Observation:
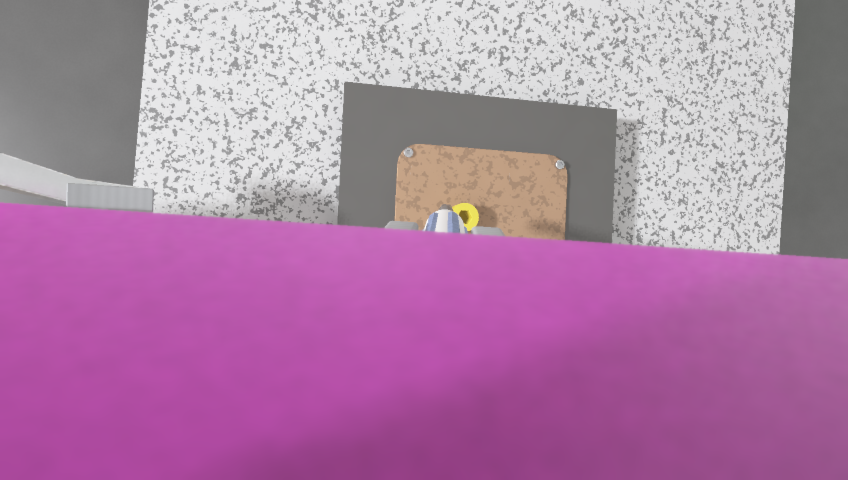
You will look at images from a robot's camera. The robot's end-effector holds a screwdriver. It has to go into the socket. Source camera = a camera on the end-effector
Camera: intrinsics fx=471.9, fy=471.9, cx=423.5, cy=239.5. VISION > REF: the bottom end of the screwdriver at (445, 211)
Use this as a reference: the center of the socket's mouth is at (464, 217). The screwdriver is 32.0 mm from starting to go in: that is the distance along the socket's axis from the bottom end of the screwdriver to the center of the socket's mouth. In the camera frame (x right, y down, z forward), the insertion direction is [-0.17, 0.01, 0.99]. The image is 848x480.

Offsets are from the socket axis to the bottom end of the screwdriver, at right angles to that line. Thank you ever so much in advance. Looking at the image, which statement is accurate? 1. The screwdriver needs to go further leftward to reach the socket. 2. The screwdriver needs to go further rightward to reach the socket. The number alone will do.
2

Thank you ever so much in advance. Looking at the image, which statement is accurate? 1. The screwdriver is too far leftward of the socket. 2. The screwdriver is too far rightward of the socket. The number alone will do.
1

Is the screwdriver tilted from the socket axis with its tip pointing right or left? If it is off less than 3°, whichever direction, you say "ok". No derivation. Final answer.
right

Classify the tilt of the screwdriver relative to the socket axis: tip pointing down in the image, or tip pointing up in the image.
up

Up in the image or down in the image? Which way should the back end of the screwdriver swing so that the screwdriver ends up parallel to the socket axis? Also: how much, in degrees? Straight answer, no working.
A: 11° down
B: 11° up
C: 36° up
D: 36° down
B

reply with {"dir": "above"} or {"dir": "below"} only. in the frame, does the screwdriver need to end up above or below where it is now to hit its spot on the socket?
{"dir": "below"}

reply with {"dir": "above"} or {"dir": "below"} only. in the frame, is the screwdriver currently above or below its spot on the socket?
{"dir": "above"}
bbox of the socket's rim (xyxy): [458, 210, 471, 223]
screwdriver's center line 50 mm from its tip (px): (444, 229)
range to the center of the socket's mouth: 25.0 cm
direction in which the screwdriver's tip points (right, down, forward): [0.05, -0.19, 0.98]
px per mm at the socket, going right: 1.8
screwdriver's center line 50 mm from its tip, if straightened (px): (476, 201)
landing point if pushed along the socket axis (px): (432, 215)
